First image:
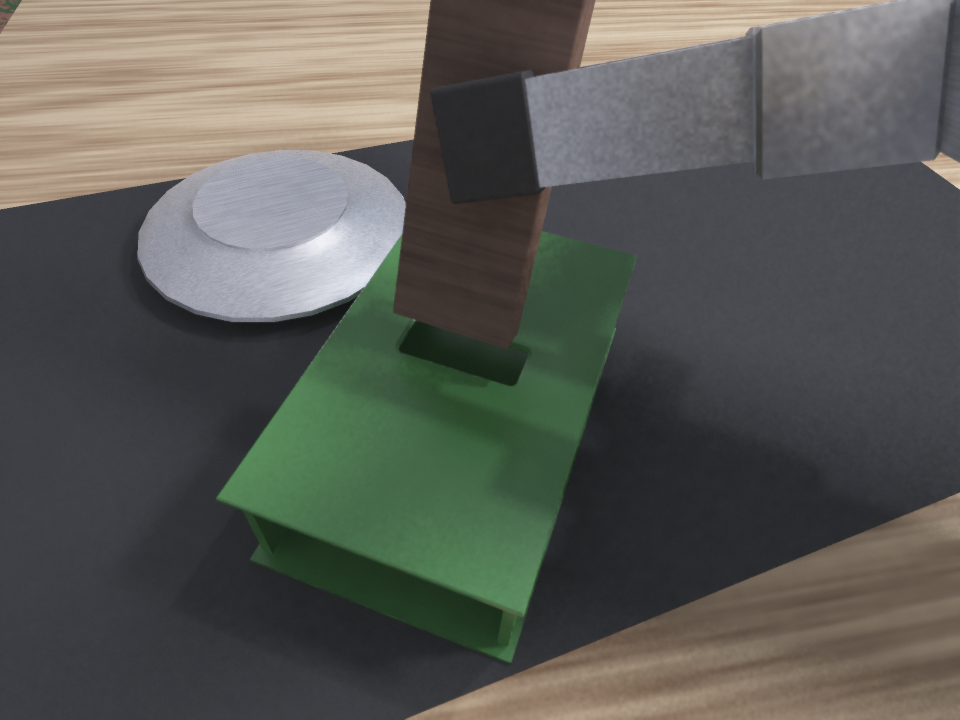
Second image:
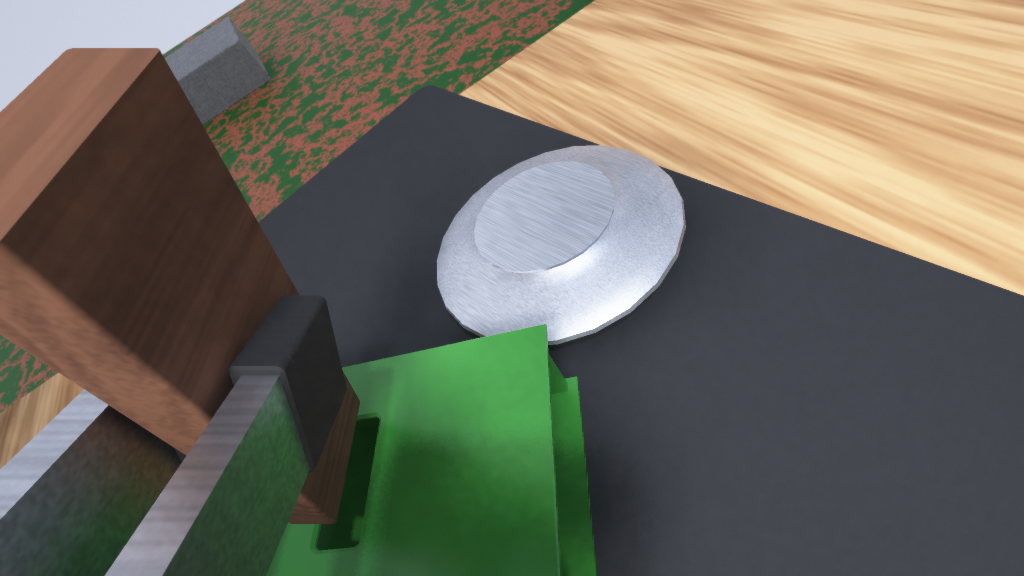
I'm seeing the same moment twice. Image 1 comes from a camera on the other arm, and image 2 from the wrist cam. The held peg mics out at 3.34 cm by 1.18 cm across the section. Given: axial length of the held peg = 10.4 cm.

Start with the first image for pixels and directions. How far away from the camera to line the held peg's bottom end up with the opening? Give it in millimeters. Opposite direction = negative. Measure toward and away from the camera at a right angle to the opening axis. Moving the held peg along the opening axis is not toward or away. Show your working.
The first image: tip at x=455, y=322, opening at x=463, y=349
The second image: tip at x=327, y=457, opening at x=347, y=478
Let g be the gap along the axis, d the offset away from the first image's camera, and s the offset to the right in the first image
s ≈ -2.3 mm
In the first image it looks 7.5 mm out along the axis: 0.65 g + 0.76 d + 0.01 s = 7.5
In the second image it looks 7.4 mm out along the axis: 0.66 g - 0.52 d - 0.53 s = 7.4
Solving: g = 10.3 mm, d = 1.1 mm
=> -1.1
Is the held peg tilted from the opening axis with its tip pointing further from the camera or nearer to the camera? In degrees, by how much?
19° nearer
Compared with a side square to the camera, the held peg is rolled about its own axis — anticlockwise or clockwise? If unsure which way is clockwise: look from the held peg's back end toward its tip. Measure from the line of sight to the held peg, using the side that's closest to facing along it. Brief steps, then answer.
Across its tip, its midline runs from x=400, y=304 to x=513, y=340
Square to the camera, that would run from x=395, y=311 to x=515, y=332
So it's rolled about 16° clockwise
=> clockwise
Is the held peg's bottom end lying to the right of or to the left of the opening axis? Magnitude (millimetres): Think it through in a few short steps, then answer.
Tip at x=455, y=322, opening at x=463, y=349
Gap along the axis ≈ 10.2 mm
Pushed straight in, it lands at x=455, y=346
Its miss has a component of 8.1 px to the left
Scale that way ≈ 3.48 px/mm
Offset = 8.1 / 3.48 = 2.3 mm
=> 2.3 mm left
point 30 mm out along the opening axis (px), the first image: x=466, y=271
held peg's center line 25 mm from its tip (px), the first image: x=471, y=236
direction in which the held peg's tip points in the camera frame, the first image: [-0.17, 0.85, 0.50]
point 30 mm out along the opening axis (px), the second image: x=271, y=441
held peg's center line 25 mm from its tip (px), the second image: x=295, y=421
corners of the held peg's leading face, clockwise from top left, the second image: x=320, y=399, x=360, y=399, x=336, y=524, x=289, y=524
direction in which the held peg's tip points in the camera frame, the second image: [0.00, 0.60, 0.80]
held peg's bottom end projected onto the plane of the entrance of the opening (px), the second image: x=350, y=468
